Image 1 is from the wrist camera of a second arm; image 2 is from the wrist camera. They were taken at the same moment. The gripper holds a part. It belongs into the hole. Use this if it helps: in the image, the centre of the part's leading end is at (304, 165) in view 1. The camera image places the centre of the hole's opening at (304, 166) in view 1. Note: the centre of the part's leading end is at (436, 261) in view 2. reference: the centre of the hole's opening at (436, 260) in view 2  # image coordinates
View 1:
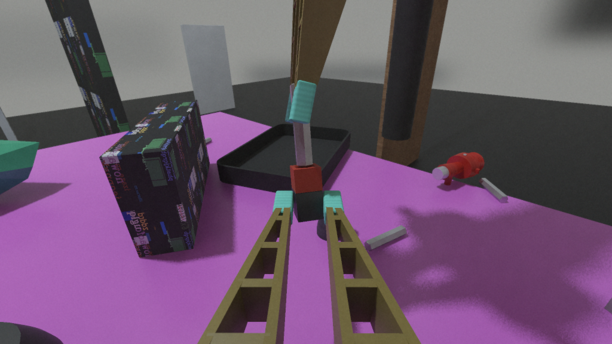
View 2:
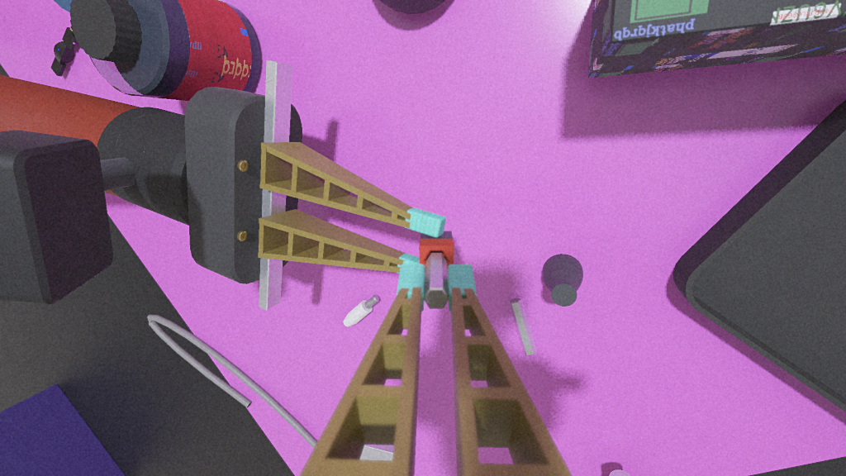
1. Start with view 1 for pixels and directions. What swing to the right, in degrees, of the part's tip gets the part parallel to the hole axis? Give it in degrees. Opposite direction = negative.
0
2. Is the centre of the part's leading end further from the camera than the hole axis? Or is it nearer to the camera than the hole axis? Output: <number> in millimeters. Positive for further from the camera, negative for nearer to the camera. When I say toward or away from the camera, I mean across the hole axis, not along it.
0.0
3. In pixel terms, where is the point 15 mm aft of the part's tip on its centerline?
(302, 132)
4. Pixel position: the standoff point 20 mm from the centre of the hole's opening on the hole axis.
(301, 121)
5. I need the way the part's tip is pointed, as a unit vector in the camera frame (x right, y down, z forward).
[0.08, 0.98, 0.19]
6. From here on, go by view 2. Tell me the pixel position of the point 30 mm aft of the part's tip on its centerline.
(436, 291)
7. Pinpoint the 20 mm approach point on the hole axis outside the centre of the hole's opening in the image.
(436, 279)
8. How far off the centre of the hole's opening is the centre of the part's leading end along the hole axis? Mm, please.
0.4 mm
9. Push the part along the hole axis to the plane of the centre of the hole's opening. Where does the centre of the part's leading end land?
(436, 260)
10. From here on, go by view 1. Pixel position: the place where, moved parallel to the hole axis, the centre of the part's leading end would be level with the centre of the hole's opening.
(304, 166)
